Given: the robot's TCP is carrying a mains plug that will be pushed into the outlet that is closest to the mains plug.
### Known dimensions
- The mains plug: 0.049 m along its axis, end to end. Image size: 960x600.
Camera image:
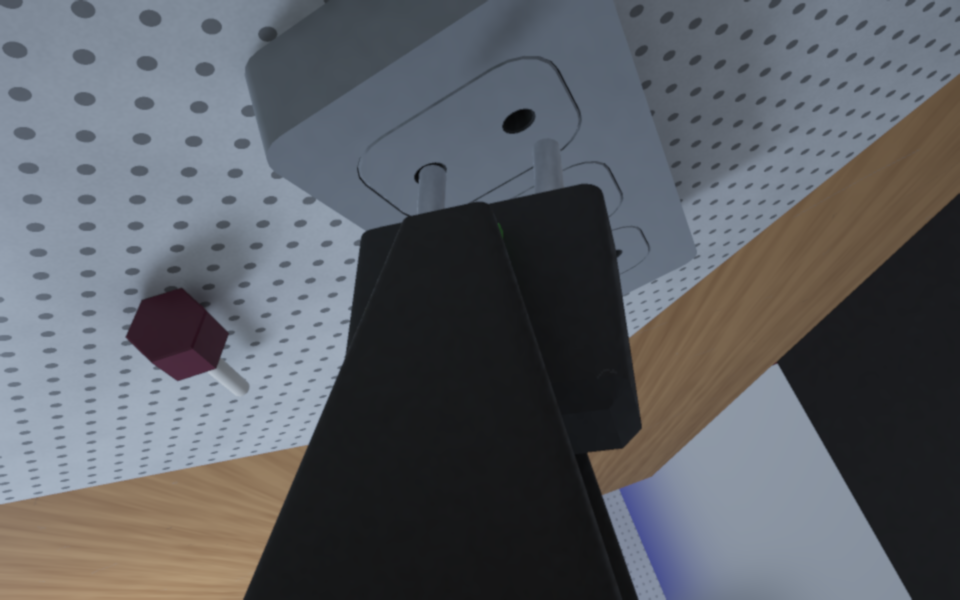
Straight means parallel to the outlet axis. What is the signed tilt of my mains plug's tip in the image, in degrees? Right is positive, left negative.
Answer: 16°
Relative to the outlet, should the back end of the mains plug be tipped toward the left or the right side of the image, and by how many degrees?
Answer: Toward the right side, 16 degrees
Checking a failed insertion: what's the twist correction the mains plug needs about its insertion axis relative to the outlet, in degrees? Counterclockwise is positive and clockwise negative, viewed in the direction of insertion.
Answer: 9°
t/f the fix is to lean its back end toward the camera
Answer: false
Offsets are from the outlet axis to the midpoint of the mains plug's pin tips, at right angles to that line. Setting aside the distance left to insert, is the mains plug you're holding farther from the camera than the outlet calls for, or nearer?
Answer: Nearer
